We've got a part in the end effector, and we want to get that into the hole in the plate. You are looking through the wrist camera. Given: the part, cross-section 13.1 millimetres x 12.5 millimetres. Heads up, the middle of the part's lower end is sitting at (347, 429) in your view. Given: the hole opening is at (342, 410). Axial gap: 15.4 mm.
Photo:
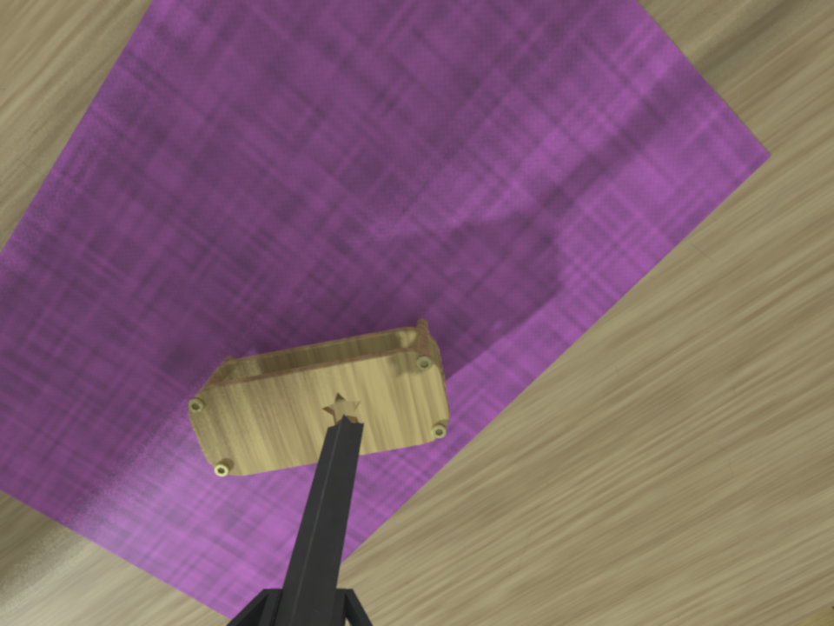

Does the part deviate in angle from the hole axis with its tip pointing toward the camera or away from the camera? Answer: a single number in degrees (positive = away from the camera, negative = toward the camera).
-1
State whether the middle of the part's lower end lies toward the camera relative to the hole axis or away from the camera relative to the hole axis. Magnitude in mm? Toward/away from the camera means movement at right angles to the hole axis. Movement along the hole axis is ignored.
toward, 2 mm
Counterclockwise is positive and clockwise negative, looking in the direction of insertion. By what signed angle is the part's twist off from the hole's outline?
-4°
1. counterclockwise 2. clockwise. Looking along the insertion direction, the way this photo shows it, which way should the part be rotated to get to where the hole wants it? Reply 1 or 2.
1
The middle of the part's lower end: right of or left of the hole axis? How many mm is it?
right, 3 mm
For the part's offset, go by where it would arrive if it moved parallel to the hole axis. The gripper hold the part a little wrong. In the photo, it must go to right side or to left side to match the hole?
Left side
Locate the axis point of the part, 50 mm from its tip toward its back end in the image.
(323, 539)
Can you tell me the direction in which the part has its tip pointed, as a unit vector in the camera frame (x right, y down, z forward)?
[0.00, -0.36, 0.93]
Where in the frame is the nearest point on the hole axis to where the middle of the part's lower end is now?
(337, 433)
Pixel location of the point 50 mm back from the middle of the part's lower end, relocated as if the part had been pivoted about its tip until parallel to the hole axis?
(324, 536)
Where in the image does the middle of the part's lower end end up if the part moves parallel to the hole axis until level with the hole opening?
(352, 406)
